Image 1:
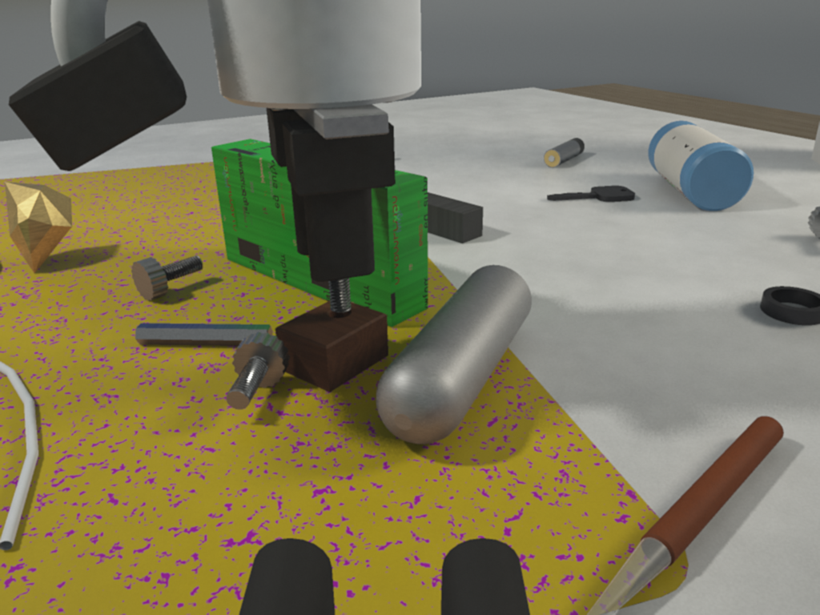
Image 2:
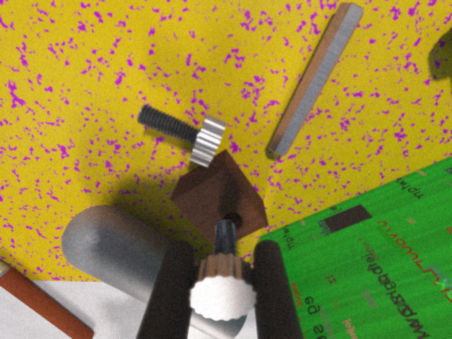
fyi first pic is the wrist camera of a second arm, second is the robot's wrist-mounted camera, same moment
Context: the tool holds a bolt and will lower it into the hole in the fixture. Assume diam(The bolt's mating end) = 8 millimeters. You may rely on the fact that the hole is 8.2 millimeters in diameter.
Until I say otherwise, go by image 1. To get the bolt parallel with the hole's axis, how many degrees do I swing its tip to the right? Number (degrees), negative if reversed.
0
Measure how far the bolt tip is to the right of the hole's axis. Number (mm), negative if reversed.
+0.7
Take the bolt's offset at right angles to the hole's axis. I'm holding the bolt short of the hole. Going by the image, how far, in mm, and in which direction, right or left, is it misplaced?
0.7 mm, right
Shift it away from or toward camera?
Away
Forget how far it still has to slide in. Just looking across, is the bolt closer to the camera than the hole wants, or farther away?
closer
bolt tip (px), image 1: (340, 308)
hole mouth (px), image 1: (339, 312)
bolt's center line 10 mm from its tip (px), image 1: (339, 284)
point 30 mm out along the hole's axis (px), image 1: (334, 238)
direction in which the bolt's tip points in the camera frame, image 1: [0.02, 0.90, 0.44]
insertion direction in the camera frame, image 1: [0.02, 0.90, 0.44]
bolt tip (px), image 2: (225, 226)
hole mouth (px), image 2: (232, 221)
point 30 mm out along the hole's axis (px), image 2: (233, 289)
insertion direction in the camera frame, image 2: [0.00, -0.42, 0.91]
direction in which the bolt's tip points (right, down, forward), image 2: [0.00, -0.42, 0.91]
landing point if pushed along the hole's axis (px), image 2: (225, 221)
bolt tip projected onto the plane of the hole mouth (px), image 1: (341, 315)
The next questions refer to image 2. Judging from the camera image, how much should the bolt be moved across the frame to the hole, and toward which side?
2.9 mm toward the right
